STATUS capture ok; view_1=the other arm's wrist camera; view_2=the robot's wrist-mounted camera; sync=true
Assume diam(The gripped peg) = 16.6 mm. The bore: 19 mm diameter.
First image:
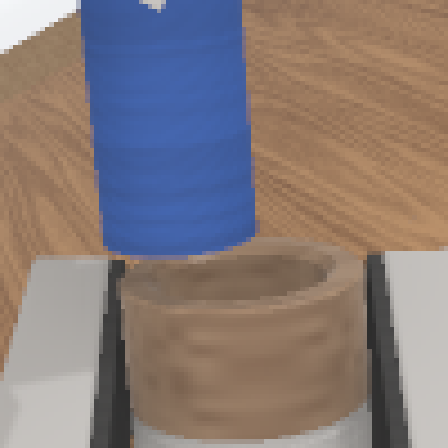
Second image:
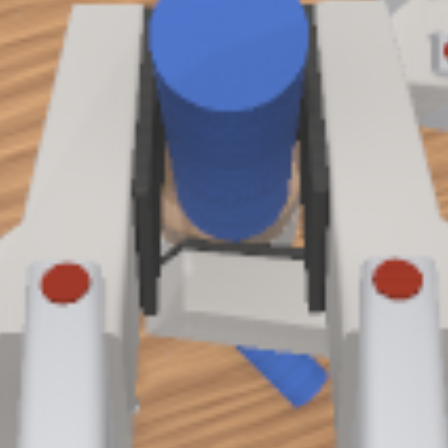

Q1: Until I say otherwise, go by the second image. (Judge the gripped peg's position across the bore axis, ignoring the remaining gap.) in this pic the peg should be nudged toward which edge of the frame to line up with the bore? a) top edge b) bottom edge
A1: a
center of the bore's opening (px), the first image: (241, 270)
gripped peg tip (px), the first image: (180, 235)
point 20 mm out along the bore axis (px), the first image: (227, 90)
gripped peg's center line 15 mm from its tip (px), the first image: (168, 97)
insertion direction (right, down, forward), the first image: [0.07, 0.95, 0.29]
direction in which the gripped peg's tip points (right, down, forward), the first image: [0.07, 0.95, 0.29]
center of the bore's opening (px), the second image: (219, 151)
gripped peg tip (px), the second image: (232, 183)
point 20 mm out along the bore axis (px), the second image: (216, 111)
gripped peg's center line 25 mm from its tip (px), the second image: (231, 134)
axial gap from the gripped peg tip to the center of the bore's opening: 5.0 mm
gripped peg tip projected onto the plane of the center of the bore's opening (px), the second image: (232, 191)
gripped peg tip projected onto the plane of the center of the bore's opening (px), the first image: (183, 280)

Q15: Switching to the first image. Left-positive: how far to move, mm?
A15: -6.3 mm

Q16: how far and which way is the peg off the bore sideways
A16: 6.3 mm left
